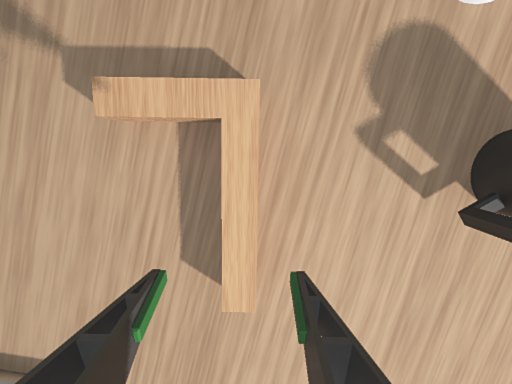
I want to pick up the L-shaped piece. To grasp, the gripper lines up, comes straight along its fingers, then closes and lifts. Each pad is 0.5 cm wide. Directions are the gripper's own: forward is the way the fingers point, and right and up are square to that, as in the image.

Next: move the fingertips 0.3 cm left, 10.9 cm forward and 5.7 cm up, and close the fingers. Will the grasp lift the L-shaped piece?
No
